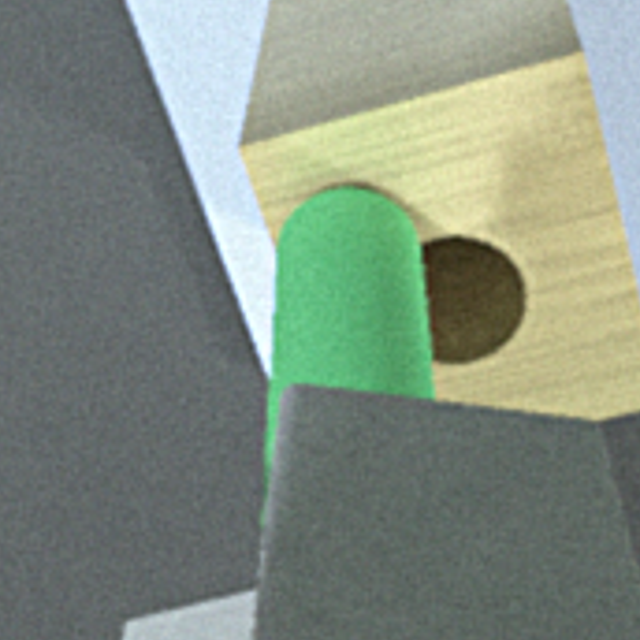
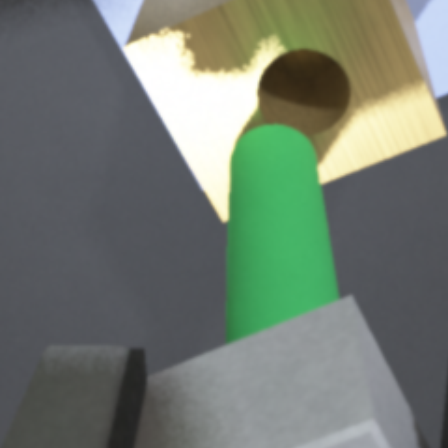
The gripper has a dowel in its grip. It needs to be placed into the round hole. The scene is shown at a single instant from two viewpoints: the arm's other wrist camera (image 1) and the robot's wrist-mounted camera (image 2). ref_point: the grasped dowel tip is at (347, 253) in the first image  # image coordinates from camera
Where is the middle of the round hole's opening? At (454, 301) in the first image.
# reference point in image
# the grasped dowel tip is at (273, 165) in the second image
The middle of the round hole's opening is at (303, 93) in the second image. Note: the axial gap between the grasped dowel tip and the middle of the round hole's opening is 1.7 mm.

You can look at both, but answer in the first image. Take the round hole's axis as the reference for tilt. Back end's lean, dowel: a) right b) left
a
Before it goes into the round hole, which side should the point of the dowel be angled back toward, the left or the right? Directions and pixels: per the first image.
It should be angled back toward the right.
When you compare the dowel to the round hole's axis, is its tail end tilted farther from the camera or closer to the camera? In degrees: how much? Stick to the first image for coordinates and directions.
Farther, 3°
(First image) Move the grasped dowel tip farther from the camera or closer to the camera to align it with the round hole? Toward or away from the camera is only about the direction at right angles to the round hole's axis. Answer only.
Farther
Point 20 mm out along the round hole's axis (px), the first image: (464, 431)
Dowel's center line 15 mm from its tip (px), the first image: (350, 356)
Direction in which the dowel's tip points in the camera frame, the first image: [-0.02, -0.57, 0.82]
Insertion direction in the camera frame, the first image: [0.02, -0.52, 0.85]
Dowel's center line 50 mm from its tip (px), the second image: (291, 423)
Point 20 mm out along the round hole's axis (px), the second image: (304, 170)
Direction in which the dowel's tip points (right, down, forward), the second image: [-0.04, -0.49, 0.87]
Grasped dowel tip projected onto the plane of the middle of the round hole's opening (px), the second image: (273, 159)
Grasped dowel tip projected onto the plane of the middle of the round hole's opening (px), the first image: (348, 244)
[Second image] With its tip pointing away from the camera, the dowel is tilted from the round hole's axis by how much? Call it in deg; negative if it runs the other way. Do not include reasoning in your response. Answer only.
3
